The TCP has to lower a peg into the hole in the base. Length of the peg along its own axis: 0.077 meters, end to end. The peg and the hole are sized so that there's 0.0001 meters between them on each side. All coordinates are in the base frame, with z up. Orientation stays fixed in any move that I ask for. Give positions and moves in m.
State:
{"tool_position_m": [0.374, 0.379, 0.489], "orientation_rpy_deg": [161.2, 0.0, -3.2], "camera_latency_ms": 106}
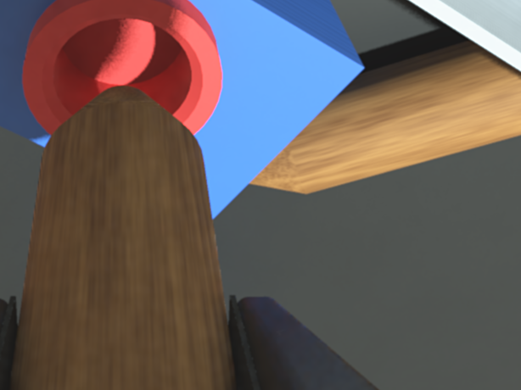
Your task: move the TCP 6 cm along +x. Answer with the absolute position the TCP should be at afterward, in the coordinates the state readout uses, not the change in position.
[0.434, 0.379, 0.489]
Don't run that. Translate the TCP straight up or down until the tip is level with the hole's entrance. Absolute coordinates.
[0.374, 0.379, 0.481]
